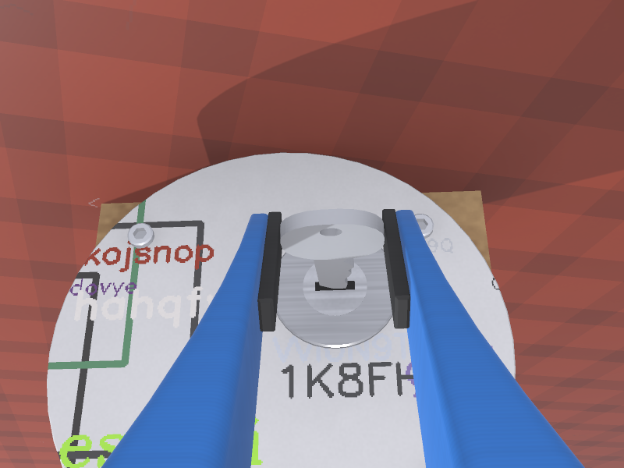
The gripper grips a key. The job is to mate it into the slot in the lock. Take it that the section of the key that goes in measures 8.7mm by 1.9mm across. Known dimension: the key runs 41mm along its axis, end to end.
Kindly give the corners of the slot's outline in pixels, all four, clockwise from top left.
[315, 281], [354, 280], [355, 289], [315, 290]

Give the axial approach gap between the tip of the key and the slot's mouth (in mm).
2.6 mm

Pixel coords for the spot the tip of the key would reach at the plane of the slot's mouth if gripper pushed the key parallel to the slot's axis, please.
[340, 289]

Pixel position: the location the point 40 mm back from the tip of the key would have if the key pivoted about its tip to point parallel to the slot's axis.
[335, 192]

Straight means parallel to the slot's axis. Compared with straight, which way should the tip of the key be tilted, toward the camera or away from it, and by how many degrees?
Toward the camera, 8°

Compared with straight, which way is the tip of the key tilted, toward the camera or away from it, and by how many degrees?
Away from the camera, 8°

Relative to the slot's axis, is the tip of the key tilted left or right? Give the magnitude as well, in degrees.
Right, 2°

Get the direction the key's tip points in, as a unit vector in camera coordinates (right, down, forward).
[0.07, 0.34, 0.94]

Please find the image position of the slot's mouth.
[334, 285]

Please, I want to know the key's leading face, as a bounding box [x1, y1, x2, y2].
[333, 280, 345, 288]

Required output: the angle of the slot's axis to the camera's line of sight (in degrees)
24°

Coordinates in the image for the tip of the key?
[339, 284]

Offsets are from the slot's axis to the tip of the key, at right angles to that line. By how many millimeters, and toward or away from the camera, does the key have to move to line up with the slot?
0.9 mm away from the camera.

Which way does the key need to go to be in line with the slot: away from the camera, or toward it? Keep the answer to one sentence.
It needs to go away from the camera.

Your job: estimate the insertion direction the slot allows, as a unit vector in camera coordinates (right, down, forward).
[0.05, 0.46, 0.89]
